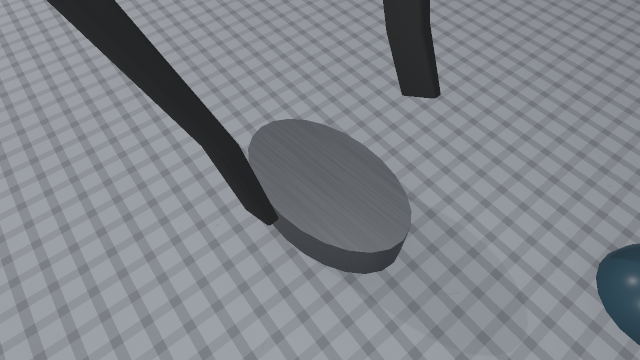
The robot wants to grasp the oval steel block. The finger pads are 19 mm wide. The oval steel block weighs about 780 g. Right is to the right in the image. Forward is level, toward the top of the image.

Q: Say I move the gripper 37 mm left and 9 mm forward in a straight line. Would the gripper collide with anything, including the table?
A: No.
